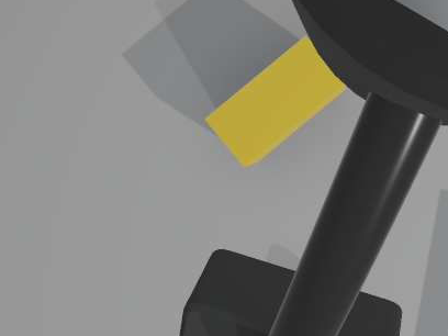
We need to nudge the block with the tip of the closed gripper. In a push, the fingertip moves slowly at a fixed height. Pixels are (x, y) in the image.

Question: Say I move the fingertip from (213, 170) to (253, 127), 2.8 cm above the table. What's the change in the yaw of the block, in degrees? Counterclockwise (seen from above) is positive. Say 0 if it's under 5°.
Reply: 0
